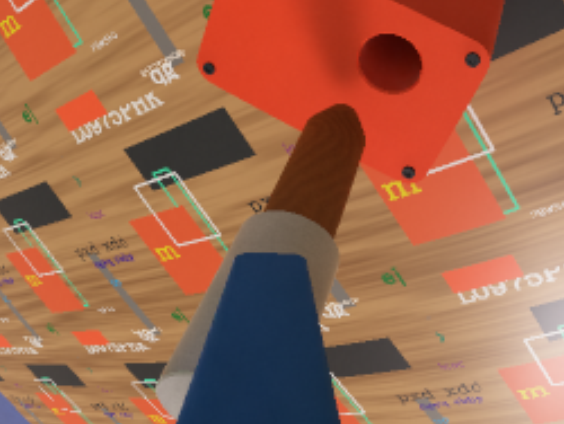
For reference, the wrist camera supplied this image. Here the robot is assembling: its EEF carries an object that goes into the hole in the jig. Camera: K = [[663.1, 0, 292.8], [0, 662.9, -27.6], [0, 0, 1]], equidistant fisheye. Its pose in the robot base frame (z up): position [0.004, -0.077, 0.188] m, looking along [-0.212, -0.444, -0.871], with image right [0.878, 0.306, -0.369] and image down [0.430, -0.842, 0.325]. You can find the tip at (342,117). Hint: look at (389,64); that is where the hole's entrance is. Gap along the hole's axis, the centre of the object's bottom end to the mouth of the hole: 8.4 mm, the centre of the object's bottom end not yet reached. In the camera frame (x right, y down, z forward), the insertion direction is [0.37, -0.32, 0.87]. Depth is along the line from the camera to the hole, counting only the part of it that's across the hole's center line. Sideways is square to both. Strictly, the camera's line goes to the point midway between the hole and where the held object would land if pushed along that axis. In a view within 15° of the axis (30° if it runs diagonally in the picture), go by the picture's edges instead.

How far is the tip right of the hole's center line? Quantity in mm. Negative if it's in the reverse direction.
-4.2
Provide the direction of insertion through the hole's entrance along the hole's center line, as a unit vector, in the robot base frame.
[0.00, 0.00, -1.00]
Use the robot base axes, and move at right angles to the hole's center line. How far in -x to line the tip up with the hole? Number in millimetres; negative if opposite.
-5.4
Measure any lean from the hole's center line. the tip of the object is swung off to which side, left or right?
left
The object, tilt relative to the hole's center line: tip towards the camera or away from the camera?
Away
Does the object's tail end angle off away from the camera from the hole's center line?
No
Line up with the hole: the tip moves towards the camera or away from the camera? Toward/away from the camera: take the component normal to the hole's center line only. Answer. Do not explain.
Towards
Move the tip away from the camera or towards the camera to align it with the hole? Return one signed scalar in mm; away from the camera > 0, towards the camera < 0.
-19.7
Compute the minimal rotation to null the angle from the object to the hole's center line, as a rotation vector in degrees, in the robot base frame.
[2, -6, 0]
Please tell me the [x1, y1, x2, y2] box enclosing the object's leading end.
[326, 103, 358, 131]
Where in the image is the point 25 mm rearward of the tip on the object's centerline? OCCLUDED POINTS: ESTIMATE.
(323,165)
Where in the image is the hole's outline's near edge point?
(403,39)
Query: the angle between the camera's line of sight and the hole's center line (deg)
30°
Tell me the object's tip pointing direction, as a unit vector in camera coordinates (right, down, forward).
[0.27, -0.34, 0.90]
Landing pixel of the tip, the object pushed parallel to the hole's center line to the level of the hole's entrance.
(350,104)
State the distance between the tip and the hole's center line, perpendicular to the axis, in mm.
20.2 mm
